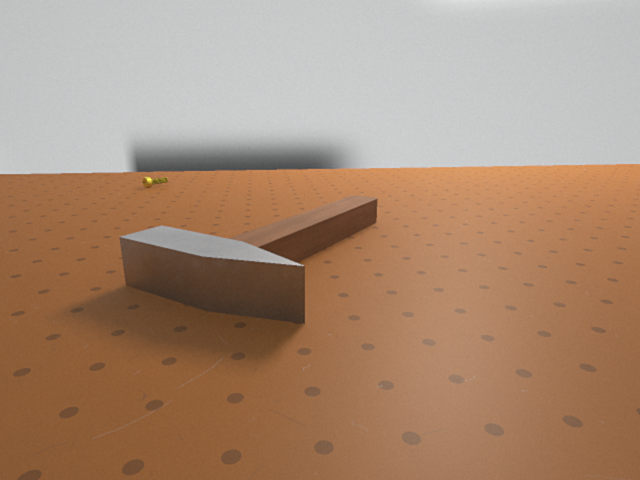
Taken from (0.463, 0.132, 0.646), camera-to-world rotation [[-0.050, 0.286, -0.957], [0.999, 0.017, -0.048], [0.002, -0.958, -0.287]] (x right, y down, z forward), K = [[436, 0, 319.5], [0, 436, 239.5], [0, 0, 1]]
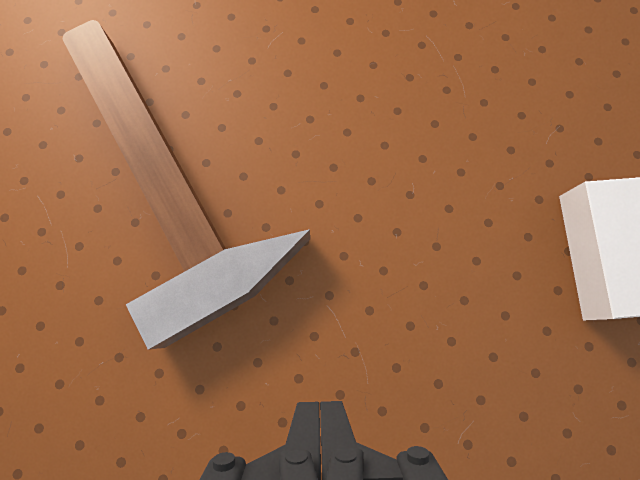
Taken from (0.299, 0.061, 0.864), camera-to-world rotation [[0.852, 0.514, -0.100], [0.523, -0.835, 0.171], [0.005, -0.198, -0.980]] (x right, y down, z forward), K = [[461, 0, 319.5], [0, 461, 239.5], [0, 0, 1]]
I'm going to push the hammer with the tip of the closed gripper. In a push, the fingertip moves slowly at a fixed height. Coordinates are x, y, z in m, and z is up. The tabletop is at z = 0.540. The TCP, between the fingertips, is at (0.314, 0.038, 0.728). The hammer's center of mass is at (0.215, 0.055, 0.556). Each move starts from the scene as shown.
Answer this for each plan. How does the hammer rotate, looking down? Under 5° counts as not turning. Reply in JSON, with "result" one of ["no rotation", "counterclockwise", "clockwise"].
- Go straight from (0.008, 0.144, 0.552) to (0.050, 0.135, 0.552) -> {"result": "no rotation"}
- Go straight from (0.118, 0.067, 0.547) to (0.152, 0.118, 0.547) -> {"result": "clockwise"}
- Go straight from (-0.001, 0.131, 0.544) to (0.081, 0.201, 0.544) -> {"result": "clockwise"}
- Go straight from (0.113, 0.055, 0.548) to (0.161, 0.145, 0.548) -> {"result": "clockwise"}
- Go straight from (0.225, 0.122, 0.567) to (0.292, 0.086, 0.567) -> {"result": "clockwise"}
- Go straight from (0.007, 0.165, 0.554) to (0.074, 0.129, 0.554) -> {"result": "no rotation"}
